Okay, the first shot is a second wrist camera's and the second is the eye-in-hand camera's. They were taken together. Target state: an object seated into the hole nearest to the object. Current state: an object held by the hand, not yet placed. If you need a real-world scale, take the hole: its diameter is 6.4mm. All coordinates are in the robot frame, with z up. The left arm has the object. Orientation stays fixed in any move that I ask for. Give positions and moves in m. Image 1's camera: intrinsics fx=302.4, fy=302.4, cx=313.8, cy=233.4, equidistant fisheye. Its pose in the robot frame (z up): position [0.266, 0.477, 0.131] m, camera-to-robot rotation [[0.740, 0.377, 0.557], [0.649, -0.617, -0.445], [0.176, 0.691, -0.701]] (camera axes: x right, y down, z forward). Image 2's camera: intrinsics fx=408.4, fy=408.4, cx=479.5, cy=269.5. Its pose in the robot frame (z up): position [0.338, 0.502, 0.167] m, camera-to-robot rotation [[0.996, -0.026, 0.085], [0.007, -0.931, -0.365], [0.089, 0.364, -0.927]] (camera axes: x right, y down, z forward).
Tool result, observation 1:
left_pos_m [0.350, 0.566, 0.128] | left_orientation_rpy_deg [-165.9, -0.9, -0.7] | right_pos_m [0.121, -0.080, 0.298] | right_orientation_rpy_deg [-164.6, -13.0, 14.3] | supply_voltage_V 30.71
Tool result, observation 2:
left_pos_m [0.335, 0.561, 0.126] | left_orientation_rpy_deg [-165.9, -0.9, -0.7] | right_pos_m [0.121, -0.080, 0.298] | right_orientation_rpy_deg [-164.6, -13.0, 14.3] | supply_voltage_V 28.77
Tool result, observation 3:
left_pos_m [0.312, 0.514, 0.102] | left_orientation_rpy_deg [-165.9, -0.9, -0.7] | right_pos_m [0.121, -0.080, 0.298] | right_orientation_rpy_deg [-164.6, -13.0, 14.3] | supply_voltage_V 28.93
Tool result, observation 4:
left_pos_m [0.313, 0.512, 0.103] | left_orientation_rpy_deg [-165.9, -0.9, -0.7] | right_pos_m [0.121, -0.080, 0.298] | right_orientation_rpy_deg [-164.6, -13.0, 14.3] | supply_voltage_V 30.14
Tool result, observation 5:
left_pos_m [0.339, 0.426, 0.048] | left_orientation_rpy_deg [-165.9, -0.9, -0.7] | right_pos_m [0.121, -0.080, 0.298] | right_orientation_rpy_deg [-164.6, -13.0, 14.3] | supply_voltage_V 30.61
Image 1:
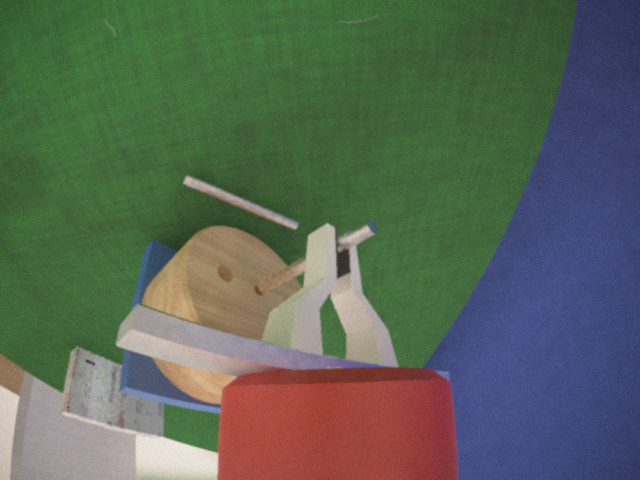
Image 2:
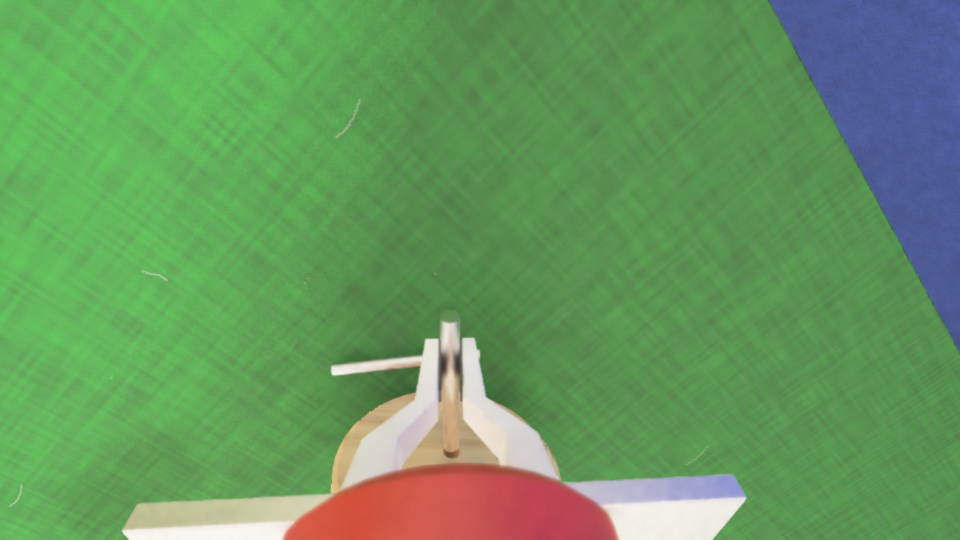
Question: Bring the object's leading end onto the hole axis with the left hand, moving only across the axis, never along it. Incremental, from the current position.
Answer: [0.001, 0.000, 0.000]
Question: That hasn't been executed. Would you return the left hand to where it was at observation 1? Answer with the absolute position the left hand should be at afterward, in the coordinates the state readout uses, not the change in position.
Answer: [0.350, 0.566, 0.128]
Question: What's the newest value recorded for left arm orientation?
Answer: [-165.9, -0.9, -0.7]
